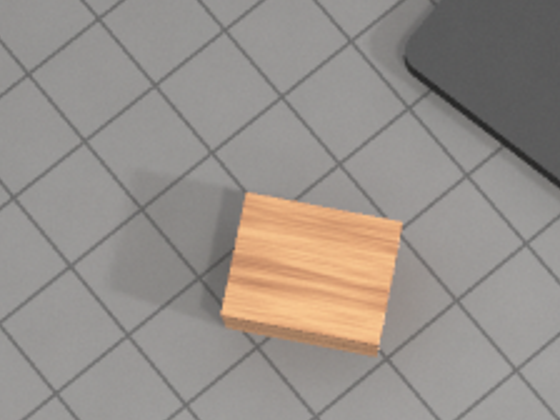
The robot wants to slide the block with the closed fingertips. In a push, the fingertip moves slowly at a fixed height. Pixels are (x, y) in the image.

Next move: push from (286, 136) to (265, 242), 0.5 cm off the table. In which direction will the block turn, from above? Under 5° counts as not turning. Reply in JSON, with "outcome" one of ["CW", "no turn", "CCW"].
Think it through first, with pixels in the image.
In the image, it goes mostly down.
The center of mass is at (312, 276). Projected to the push's height, it's at (313, 280).
The push's line passes left of the center of mass.
Pushing down, left of the center of mass, turns it counterclockwise.
Answer: {"outcome": "CCW"}
